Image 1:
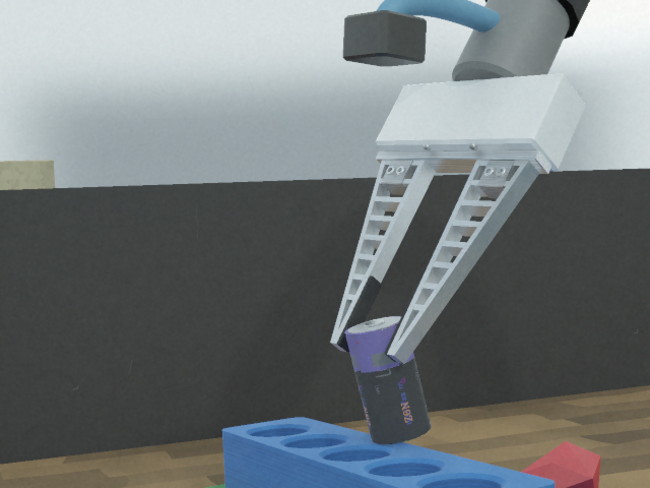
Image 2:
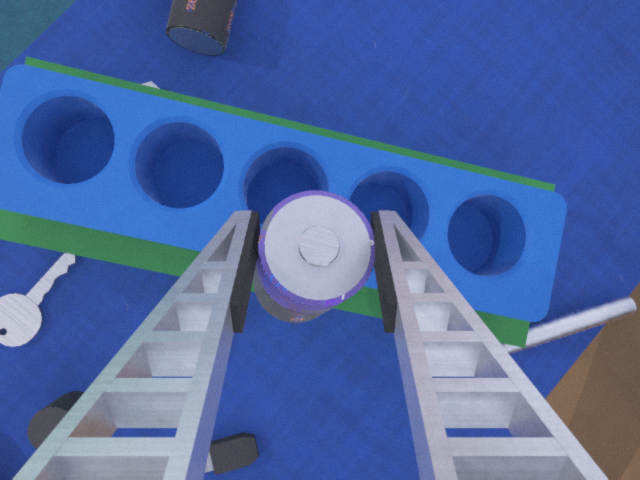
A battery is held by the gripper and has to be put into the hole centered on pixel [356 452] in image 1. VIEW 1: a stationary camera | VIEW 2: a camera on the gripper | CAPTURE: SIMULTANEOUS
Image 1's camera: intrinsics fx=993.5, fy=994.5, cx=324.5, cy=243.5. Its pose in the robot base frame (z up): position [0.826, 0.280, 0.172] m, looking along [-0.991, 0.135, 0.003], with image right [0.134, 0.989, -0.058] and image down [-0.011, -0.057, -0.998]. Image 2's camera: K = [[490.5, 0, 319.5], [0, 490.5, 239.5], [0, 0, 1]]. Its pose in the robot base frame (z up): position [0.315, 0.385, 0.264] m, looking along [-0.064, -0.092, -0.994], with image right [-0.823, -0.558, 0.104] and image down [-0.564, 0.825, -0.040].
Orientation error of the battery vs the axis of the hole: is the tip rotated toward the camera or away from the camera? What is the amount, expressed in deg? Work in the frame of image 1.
Away, 6 degrees
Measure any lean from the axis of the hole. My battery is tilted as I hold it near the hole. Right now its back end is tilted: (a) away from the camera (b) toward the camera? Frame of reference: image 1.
b
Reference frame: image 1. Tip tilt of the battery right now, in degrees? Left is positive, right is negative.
-10°
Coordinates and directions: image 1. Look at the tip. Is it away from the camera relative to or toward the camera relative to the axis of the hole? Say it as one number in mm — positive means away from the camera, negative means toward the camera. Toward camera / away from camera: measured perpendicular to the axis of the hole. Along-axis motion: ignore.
28.3
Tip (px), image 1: (401, 433)
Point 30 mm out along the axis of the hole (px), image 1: (352, 394)
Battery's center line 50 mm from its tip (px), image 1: (379, 344)
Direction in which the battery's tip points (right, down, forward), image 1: [0.24, 0.97, 0.09]
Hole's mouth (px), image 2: (286, 188)
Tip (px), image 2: (295, 280)
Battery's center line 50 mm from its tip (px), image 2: (313, 254)
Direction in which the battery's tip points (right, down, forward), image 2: [-0.15, 0.24, 0.96]
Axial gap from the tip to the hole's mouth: 3.3 mm
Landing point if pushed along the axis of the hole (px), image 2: (294, 280)
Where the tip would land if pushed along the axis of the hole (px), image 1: (401, 439)
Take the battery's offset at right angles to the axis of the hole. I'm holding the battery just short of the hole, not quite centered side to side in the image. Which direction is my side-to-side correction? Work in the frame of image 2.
Leftward.
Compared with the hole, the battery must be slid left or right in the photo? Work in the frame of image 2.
Left
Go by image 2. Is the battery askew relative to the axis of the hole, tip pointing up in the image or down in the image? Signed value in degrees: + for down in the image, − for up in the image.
11
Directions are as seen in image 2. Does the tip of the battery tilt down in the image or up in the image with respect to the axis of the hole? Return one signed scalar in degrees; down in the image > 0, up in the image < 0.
11
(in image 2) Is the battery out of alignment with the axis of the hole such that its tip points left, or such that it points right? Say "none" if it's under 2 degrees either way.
Left
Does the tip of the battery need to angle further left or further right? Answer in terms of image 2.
Further right
